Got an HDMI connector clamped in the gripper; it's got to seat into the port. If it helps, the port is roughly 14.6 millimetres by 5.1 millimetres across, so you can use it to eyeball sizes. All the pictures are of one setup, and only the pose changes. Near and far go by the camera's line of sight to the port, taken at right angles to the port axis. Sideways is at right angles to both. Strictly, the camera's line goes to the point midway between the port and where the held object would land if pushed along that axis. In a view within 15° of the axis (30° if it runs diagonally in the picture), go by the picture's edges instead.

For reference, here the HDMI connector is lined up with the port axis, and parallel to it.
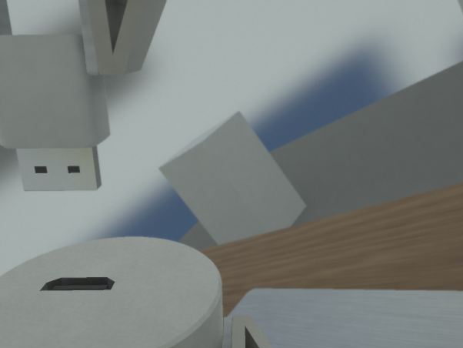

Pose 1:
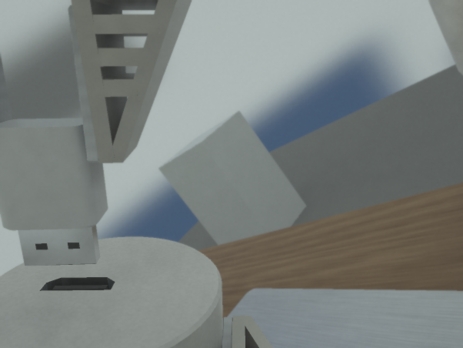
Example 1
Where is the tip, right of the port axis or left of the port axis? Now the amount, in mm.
2.1 mm left

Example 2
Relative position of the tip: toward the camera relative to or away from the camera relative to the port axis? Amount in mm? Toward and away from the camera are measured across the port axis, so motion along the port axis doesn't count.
0.8 mm toward

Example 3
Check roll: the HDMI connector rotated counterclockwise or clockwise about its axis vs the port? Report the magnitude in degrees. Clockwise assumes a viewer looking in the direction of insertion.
2.3° counterclockwise

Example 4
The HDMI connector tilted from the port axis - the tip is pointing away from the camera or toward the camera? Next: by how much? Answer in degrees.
0.0°
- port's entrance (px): (79,283)
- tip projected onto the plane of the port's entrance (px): (69,288)

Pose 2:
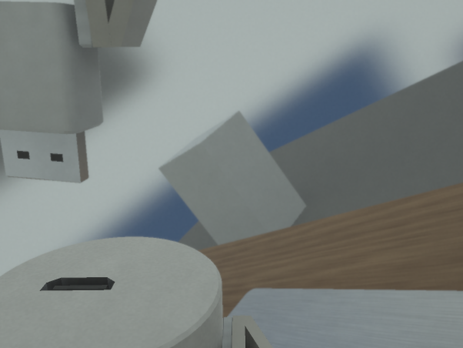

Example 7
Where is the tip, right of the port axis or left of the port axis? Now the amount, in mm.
2.2 mm left

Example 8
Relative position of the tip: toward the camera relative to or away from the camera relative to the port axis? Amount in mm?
6.9 mm toward

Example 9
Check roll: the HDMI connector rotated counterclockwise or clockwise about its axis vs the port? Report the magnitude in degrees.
10.0° clockwise

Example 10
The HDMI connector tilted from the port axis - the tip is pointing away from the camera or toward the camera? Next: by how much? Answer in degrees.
1.1° away
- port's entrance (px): (79,283)
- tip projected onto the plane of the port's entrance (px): (71,303)

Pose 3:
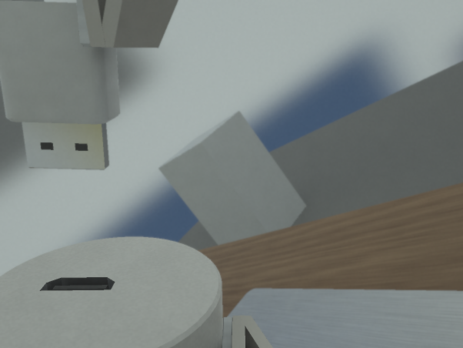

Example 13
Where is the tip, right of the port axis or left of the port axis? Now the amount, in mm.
1.6 mm right

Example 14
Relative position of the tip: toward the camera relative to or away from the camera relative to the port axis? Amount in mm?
2.8 mm toward

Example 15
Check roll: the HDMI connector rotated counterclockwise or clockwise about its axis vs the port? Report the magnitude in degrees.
0.1° clockwise

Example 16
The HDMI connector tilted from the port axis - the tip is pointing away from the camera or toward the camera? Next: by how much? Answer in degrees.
1.1° away
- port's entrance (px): (79,283)
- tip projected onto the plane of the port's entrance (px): (88,288)

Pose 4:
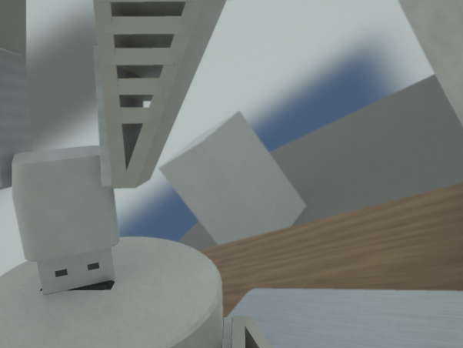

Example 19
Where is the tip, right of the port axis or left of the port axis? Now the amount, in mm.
0.0 mm

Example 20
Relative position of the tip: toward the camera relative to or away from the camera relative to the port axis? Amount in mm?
0.1 mm away

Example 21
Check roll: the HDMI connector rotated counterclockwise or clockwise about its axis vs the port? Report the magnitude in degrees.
23.6° counterclockwise

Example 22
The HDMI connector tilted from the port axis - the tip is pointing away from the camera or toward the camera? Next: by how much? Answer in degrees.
0.4° away
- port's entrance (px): (79,283)
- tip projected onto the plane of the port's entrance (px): (79,283)

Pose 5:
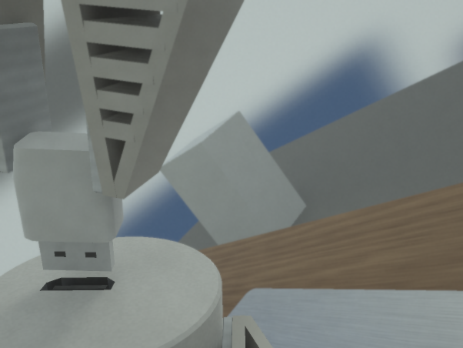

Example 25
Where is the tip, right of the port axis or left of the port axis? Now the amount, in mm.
0.8 mm right

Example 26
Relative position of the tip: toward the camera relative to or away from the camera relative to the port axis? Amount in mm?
1.9 mm away

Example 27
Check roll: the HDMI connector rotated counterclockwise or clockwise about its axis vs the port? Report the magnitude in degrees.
2.1° counterclockwise

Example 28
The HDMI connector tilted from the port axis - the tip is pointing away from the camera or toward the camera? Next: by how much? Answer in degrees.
8.1° away
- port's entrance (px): (79,283)
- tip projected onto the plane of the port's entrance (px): (83,278)

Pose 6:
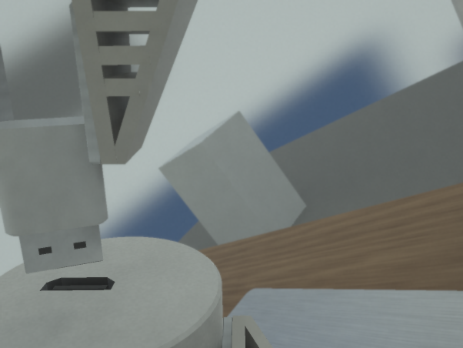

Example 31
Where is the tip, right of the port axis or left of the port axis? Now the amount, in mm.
1.9 mm left

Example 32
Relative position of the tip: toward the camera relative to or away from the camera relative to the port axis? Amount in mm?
2.7 mm toward

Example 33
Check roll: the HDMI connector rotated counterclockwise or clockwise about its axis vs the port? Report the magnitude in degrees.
20.7° counterclockwise

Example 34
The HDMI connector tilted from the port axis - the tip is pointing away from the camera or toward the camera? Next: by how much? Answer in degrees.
0.2° toward
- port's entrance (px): (79,283)
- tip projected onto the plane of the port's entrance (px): (70,292)

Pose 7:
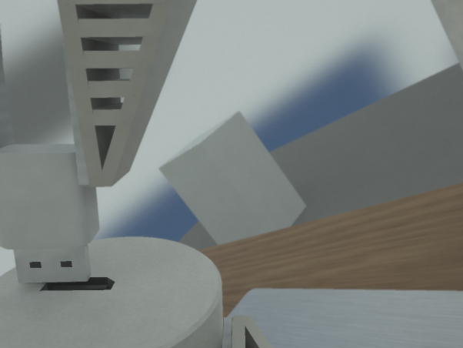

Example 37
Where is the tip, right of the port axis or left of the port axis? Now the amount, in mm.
4.1 mm left

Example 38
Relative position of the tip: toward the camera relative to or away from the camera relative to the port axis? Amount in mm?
3.2 mm away

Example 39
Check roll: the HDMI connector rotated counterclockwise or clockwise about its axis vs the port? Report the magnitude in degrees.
3.7° counterclockwise

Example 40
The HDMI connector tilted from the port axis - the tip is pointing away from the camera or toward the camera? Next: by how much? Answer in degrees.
1.6° toward
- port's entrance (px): (79,283)
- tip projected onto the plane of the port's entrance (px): (57,281)
